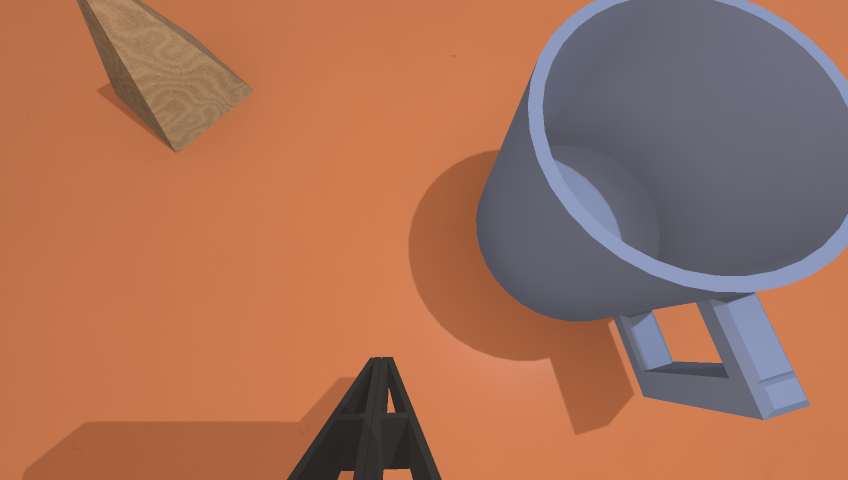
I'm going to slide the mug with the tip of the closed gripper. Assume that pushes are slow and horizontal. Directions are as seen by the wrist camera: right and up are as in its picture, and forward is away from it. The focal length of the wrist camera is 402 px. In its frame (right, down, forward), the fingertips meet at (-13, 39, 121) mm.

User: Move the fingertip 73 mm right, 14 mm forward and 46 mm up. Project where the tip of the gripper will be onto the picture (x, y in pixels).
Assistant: (602, 220)

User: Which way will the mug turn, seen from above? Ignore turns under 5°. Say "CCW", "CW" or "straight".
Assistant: straight

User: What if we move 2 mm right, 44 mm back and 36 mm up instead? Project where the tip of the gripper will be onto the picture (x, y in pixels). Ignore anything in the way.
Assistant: (368, 257)

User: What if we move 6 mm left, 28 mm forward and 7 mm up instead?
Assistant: (374, 327)

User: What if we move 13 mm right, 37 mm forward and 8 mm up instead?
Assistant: (424, 319)

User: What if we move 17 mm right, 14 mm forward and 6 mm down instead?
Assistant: (435, 373)
